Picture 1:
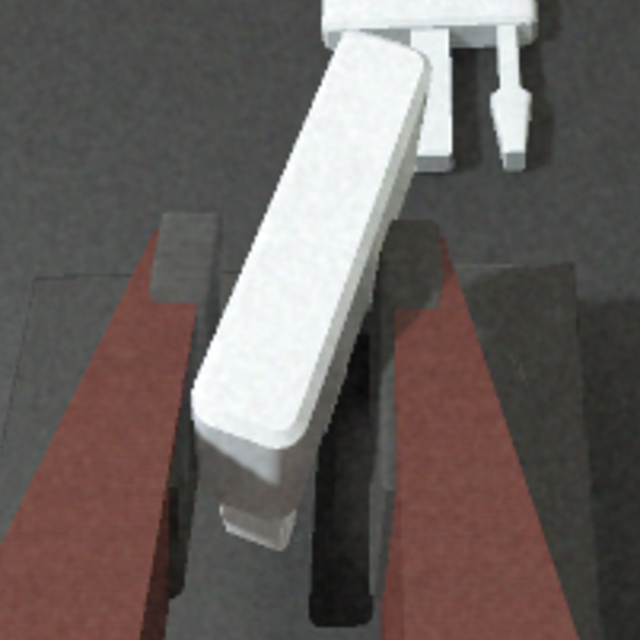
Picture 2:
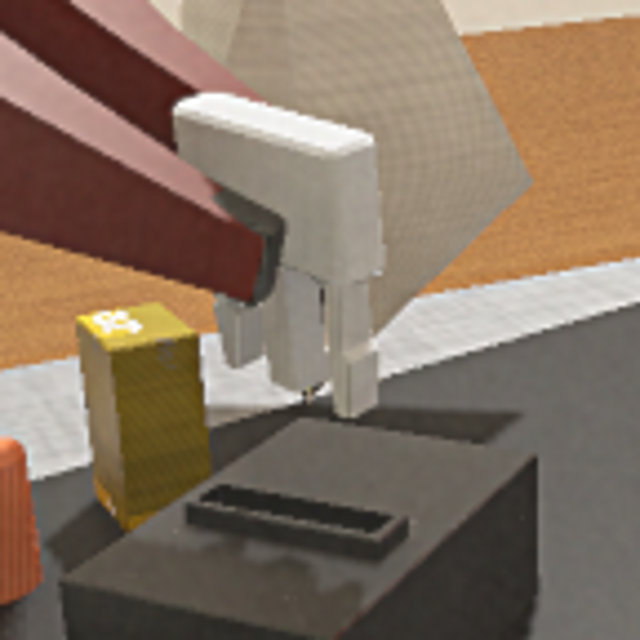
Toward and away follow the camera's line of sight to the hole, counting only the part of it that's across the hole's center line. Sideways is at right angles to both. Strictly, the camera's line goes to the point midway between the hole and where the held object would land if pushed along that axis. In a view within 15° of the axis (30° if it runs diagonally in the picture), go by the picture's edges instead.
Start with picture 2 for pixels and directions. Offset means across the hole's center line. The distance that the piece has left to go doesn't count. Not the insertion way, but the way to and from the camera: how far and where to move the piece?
1.7 mm closer to the camera
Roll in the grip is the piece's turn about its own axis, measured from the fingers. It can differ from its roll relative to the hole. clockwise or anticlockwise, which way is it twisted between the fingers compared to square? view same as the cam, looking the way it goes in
clockwise
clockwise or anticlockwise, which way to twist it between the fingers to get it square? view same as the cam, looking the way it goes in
anticlockwise
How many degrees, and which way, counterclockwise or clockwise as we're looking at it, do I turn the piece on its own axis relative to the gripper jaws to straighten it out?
18 degrees counterclockwise
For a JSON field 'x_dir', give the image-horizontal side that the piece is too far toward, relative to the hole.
right
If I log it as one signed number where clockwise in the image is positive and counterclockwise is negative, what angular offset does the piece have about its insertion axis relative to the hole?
18°
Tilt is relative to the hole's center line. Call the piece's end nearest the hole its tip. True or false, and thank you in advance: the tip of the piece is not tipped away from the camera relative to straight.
False
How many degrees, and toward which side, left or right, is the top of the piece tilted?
2 degrees, left
